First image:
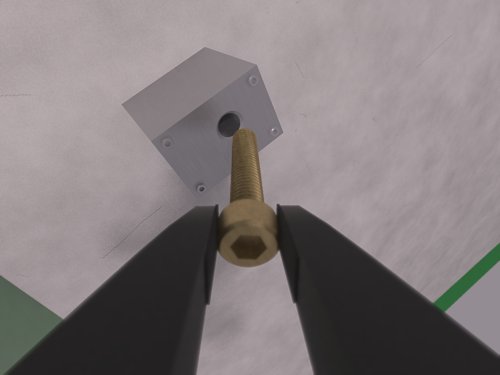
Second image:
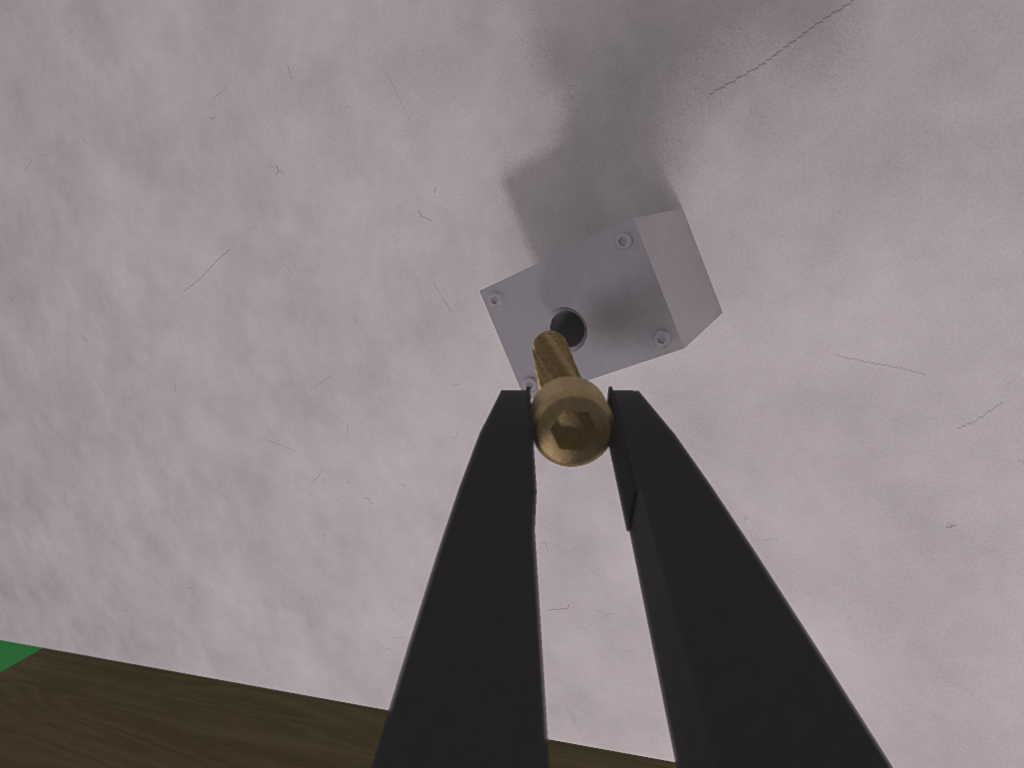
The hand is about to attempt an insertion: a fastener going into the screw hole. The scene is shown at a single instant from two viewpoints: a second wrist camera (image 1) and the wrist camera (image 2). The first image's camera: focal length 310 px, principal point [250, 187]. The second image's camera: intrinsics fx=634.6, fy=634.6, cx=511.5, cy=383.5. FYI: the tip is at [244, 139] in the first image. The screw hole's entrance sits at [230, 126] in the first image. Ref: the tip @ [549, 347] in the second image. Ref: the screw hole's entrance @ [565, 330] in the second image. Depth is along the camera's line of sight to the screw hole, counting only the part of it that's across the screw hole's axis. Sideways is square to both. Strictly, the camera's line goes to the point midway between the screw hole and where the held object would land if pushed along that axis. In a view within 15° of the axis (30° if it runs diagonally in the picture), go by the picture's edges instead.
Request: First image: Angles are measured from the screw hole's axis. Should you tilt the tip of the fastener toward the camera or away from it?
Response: toward
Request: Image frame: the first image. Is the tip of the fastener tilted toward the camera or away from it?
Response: away
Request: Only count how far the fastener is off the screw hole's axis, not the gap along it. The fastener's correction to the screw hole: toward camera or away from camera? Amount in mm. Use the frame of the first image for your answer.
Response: Away from camera, 3 mm.
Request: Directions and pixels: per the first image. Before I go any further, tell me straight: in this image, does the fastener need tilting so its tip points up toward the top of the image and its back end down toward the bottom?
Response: No
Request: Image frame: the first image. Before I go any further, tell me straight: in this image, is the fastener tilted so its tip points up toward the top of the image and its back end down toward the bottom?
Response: Yes
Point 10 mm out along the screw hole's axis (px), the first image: [240, 132]
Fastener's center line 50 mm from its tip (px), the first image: [246, 199]
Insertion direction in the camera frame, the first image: [-0.52, -0.47, 0.72]
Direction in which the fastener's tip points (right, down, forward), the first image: [-0.03, -0.55, 0.83]
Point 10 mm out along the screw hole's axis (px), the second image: [553, 336]
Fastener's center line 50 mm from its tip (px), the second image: [563, 396]
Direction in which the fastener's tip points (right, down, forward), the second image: [-0.02, -0.31, 0.95]
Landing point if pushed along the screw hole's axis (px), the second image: [573, 334]
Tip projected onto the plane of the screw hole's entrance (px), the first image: [225, 125]
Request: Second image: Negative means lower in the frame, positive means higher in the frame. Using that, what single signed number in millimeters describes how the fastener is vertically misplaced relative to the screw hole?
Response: -3 mm
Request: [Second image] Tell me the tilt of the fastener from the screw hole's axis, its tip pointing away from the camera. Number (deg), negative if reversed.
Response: 26
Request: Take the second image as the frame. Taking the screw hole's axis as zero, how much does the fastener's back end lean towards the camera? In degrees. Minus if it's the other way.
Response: 26
